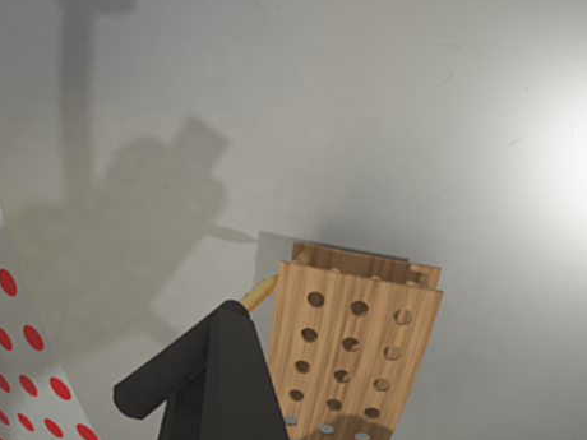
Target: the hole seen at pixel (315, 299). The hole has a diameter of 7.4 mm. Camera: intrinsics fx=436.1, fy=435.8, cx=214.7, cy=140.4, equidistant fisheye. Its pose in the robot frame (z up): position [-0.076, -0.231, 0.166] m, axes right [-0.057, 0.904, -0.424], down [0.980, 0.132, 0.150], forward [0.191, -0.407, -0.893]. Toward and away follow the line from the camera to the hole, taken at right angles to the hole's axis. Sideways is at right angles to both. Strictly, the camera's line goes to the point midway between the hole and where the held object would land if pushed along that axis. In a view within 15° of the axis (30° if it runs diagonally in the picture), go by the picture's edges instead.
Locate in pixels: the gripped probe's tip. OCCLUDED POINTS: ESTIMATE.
(278, 275)
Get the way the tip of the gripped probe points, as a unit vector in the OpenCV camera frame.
[0.57, -0.19, 0.80]
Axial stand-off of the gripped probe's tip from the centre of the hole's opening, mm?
1.1 mm
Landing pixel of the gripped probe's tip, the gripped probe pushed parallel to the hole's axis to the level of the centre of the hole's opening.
(279, 274)
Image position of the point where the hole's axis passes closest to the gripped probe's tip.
(314, 301)
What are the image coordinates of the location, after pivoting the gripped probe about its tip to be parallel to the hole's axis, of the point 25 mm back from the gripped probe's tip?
(255, 306)
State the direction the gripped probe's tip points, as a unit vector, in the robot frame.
[-0.06, 0.17, -0.98]
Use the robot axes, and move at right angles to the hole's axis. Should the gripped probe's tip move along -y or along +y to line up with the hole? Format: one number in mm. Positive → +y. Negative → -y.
+15.4
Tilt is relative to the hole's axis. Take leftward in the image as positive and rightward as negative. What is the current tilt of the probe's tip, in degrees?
-8°
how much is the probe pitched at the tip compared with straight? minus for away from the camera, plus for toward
+7°
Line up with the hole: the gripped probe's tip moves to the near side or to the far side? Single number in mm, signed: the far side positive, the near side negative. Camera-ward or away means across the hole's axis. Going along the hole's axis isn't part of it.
+2.2
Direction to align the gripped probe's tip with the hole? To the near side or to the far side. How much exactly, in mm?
2.2 mm to the far side
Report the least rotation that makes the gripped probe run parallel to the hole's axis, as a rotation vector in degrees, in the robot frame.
[-10, -4, 0]
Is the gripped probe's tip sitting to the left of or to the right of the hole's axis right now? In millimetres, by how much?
17.0 mm left
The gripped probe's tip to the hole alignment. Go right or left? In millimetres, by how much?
17.0 mm right
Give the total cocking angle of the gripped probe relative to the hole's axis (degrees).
10
